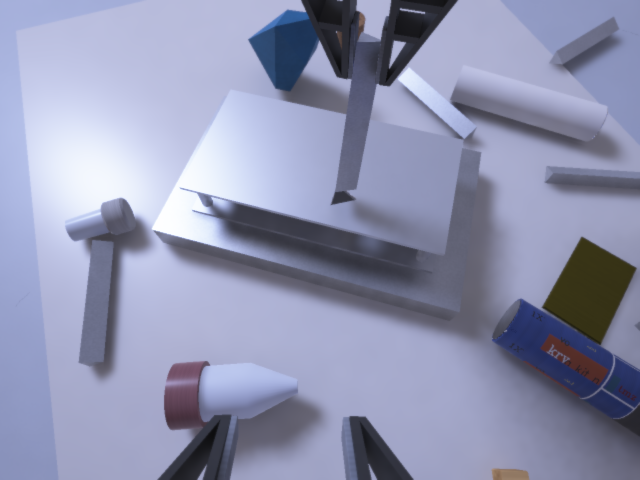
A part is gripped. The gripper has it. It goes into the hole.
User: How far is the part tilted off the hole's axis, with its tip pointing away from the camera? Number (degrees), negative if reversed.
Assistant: -17.5
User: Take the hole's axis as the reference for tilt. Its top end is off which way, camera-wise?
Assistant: Away from the camera.
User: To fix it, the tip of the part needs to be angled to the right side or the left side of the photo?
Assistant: It needs to be angled to the right side.
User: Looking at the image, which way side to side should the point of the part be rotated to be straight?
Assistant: Right
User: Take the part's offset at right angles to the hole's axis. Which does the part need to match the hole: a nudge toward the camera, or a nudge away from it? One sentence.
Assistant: It needs a nudge away from the camera.
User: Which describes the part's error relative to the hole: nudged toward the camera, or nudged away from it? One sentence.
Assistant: It's nudged toward the camera.
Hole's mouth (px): (341, 195)
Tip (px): (343, 186)
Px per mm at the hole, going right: 2.5
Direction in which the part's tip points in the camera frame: [-0.08, 0.69, 0.72]
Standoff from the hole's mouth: 7.9 mm
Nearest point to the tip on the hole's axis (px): (342, 184)
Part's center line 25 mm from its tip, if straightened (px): (347, 143)
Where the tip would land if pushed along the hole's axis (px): (342, 197)
